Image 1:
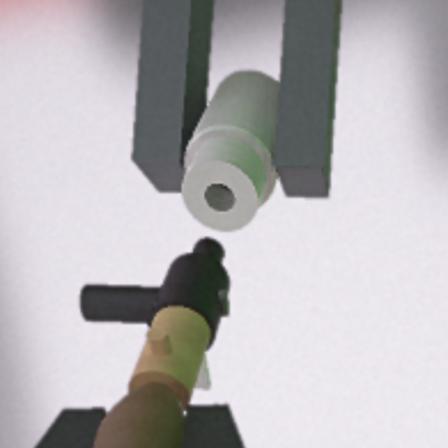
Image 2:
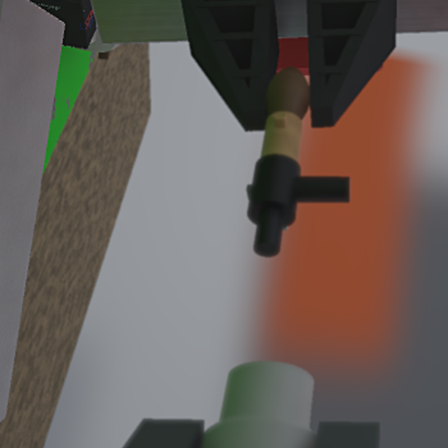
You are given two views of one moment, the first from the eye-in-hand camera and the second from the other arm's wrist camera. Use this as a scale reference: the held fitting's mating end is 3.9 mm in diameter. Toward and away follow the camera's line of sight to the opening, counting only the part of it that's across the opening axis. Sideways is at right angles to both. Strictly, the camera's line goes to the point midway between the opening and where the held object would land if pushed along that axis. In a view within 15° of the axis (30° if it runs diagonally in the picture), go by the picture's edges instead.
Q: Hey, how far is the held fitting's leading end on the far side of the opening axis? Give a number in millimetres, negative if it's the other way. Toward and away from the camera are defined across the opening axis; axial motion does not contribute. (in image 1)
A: -4.2
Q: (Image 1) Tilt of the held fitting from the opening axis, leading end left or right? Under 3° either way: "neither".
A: neither
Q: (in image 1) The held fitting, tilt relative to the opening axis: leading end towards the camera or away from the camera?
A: away
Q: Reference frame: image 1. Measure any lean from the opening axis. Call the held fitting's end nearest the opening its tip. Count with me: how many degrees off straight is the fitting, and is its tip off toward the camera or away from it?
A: 2 degrees, away from the camera.
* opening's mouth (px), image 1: (219, 197)
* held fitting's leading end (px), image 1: (209, 250)
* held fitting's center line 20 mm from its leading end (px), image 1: (172, 356)
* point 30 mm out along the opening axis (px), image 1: (167, 331)
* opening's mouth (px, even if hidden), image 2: (271, 380)
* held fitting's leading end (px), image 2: (266, 250)
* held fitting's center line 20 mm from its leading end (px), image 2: (280, 149)
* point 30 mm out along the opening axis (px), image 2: (297, 202)
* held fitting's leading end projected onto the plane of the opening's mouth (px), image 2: (245, 368)
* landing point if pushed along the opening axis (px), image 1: (237, 177)
